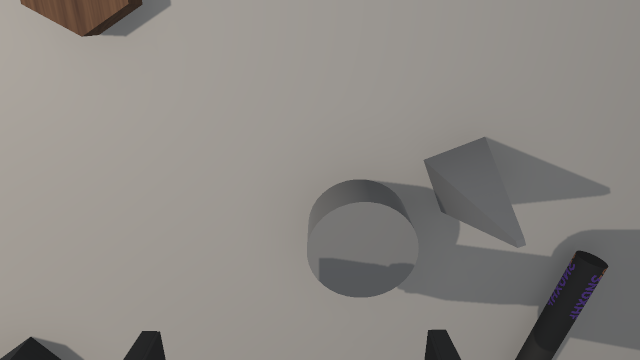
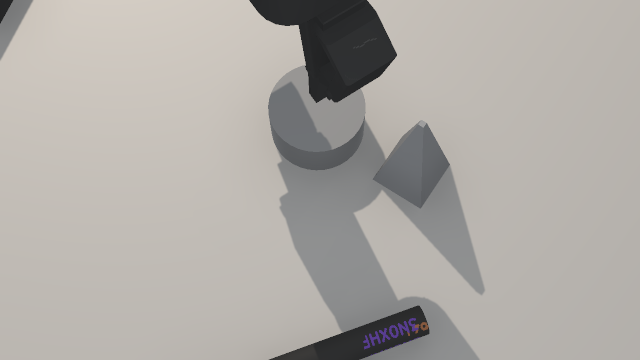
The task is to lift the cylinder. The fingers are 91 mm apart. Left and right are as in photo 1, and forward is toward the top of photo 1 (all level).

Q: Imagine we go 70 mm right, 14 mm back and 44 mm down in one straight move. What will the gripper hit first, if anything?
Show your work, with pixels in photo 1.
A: Path of the gripper's tip: (294, 354) to (452, 303)
Height above the table: 87 mm to 43 mm
Nothing is in the way.
Answer: Nothing
